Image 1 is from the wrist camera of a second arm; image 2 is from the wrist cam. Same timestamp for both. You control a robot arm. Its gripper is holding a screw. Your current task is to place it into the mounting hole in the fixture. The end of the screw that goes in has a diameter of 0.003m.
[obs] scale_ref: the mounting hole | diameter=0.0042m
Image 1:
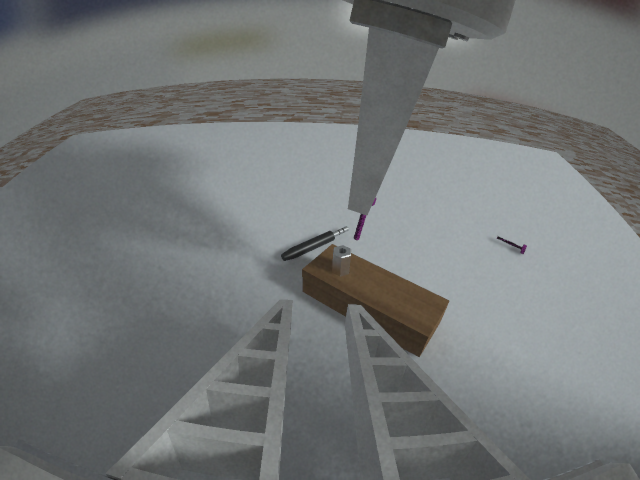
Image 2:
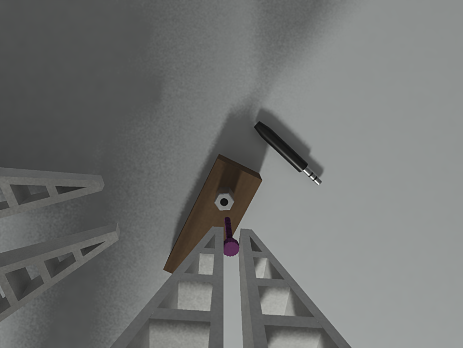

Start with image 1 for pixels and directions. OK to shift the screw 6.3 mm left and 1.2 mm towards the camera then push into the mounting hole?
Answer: No. Tilt the screw's tail end 9 deg left and 4 deg towards the camera, pivoting on its tip. Then make that move, and slide it straight in.

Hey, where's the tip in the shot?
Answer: (356, 238)

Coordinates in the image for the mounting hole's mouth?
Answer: (342, 250)

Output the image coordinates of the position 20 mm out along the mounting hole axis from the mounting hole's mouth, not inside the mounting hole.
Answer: (344, 217)

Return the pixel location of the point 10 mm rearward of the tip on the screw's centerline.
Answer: (361, 221)

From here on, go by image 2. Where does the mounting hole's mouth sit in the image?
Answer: (224, 202)

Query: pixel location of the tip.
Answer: (227, 219)

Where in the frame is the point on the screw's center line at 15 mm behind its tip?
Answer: (229, 237)

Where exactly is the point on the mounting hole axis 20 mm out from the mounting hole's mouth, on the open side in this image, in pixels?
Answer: (222, 216)

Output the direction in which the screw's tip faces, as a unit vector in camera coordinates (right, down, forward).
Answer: [-0.07, -0.37, 0.93]

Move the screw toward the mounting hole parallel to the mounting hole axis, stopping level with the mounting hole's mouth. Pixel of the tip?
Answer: (227, 213)

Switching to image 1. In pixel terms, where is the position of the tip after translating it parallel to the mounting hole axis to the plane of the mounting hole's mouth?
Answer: (355, 250)
